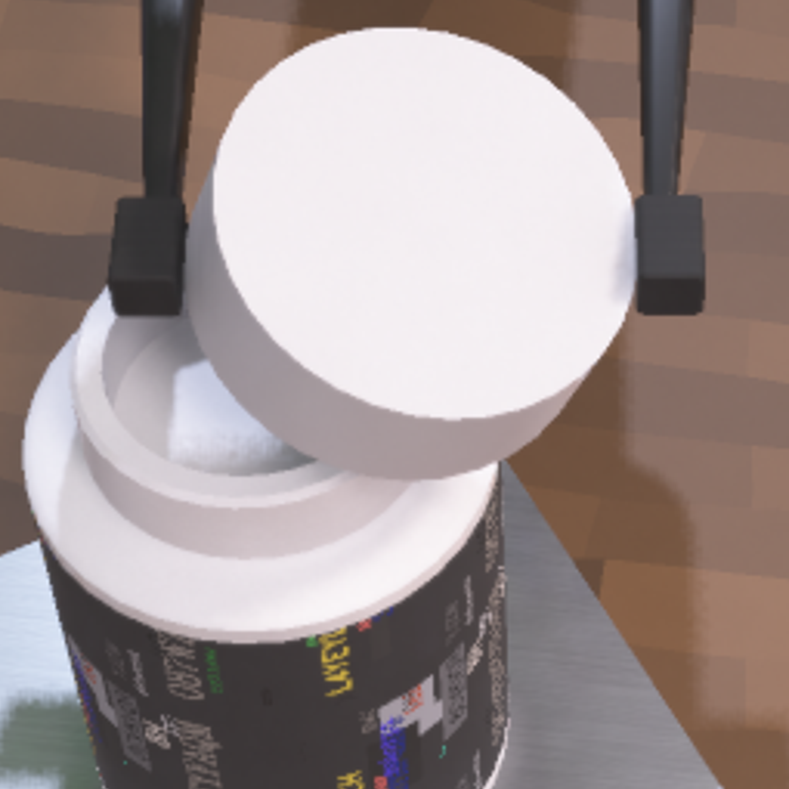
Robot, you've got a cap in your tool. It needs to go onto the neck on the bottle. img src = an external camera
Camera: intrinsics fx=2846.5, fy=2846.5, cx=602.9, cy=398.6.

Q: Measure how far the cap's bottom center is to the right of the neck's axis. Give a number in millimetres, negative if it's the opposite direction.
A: +20.2

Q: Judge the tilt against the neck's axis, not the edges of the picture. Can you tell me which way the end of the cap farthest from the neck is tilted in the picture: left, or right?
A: Right

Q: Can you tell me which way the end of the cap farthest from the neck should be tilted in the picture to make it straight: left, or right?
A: Left

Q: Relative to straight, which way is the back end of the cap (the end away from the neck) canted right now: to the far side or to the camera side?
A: Camera side

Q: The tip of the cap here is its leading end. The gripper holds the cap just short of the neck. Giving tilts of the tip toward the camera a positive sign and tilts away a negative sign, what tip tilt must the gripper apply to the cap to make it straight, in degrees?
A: +15.1°

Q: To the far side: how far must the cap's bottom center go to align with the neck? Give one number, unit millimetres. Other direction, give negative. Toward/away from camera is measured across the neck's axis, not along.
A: +5.3

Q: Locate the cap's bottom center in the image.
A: [390, 288]

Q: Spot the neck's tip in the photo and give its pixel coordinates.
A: [251, 355]

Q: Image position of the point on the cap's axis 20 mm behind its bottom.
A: [428, 221]

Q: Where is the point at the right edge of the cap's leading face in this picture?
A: [587, 290]

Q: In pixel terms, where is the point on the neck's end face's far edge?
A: [240, 225]

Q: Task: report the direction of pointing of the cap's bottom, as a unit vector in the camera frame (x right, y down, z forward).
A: [-0.31, 0.40, 0.86]

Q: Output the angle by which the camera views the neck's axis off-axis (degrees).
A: 39.1°

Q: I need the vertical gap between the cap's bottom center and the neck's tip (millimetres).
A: 17.9 mm

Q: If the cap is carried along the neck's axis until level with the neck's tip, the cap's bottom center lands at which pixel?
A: [396, 369]

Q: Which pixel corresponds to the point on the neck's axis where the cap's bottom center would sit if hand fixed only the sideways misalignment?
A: [240, 274]
